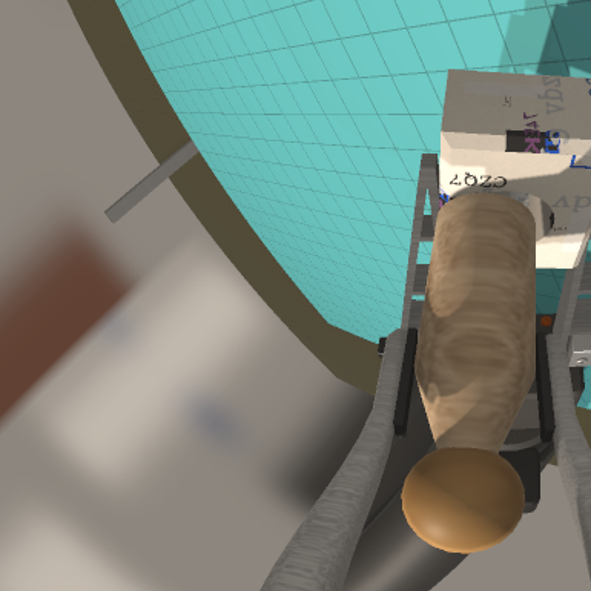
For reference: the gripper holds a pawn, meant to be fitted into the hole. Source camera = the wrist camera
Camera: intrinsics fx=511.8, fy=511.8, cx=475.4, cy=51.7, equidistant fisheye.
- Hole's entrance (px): (505, 222)
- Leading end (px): (485, 222)
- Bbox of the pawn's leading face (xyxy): [439, 192, 532, 248]
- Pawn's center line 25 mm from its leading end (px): (478, 325)
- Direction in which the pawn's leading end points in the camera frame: [0.07, -0.55, 0.83]
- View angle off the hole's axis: 53 deg
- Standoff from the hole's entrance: 2.4 mm
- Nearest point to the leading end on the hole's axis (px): (506, 230)
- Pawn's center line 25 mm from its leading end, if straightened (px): (483, 326)
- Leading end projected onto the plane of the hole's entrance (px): (486, 214)
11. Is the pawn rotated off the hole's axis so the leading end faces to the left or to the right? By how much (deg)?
2 deg right
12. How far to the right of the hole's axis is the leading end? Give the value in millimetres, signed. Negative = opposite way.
-4.4
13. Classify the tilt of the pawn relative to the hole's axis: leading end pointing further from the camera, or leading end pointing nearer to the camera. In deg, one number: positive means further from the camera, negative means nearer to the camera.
0
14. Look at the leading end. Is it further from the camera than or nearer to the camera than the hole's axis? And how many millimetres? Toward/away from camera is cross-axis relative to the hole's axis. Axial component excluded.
3.0 mm nearer
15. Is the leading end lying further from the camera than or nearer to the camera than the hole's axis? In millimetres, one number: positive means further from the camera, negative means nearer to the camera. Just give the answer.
-3.0
